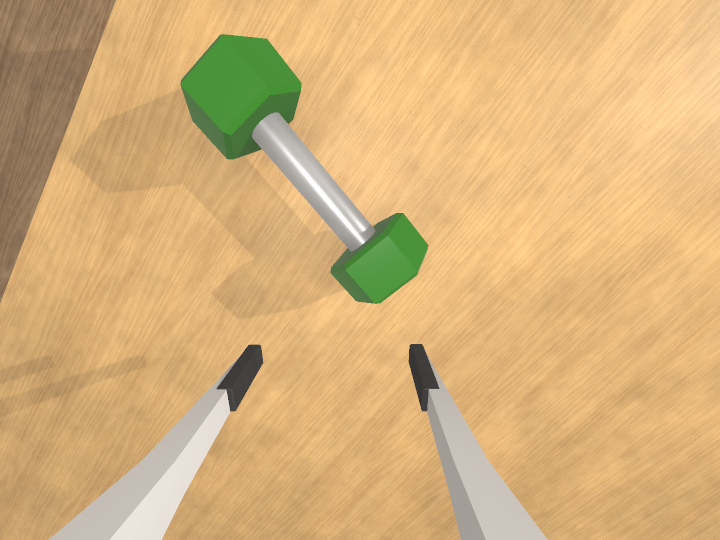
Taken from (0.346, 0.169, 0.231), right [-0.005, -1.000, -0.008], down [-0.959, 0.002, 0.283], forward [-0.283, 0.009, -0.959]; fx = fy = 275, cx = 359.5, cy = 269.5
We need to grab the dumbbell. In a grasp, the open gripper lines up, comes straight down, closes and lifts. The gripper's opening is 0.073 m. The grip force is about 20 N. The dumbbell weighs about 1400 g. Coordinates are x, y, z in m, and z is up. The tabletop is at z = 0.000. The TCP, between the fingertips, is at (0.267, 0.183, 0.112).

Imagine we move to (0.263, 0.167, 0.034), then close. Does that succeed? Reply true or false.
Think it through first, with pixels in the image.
Open fingertips: (318, 300) and (412, 300)
Their height above the table: 0.034 m
Way in: clear.
The fingers overlap it by 0.014 m from their tips.
They meet a corner or a slope.
That's too steep for friction to hold.
Answer: false

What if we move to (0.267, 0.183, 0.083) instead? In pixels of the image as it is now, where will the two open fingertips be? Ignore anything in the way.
(278, 326) and (400, 326)

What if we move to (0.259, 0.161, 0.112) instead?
(306, 367) and (450, 367)

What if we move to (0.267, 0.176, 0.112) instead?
(277, 353) and (423, 353)

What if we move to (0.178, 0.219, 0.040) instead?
(260, 397) and (346, 397)

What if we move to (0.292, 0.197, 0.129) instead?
(206, 327) and (382, 326)

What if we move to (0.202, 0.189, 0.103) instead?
(269, 440) and (390, 440)

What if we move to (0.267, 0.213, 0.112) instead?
(203, 353) and (349, 353)

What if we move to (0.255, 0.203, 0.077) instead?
(252, 339) and (367, 338)
